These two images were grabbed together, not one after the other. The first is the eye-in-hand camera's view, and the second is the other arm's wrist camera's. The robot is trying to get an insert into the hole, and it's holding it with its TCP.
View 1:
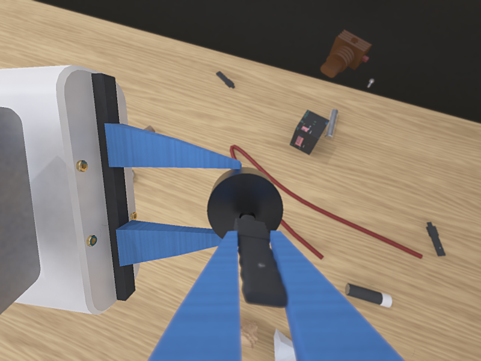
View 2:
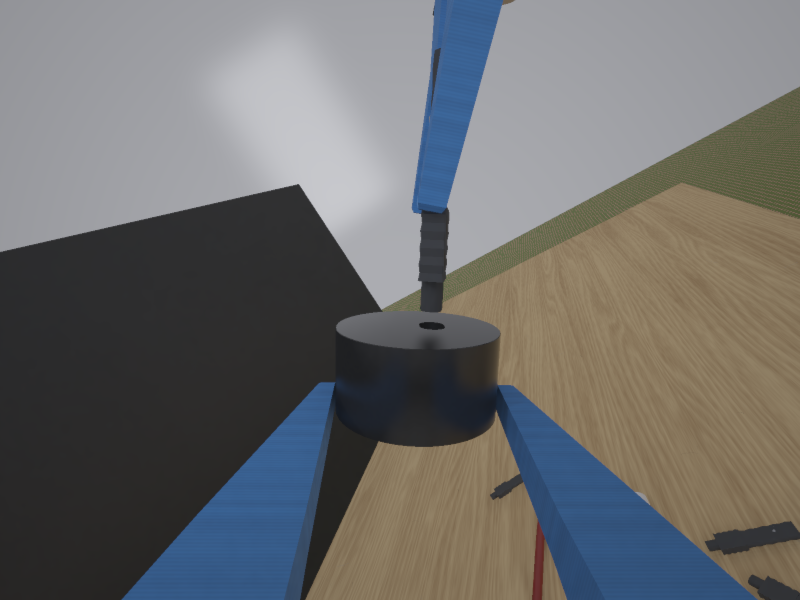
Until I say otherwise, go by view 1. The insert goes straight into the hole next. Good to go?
No. Roll the insert 11° counterclockwise, as seen from its back end. Then guide it straight in.
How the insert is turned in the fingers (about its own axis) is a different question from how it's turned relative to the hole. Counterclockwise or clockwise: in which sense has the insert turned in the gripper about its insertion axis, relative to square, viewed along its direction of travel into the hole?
Clockwise
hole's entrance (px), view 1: [247, 217]
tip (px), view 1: [247, 219]
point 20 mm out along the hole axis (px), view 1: [250, 239]
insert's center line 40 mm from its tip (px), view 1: [263, 285]
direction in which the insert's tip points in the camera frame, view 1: [-0.05, -0.22, 0.97]
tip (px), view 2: [431, 310]
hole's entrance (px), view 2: [431, 325]
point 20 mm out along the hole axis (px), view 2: [435, 219]
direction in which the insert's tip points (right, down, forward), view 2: [-0.04, 0.99, 0.12]
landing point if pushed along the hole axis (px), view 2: [430, 325]
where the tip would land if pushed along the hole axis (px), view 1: [247, 217]
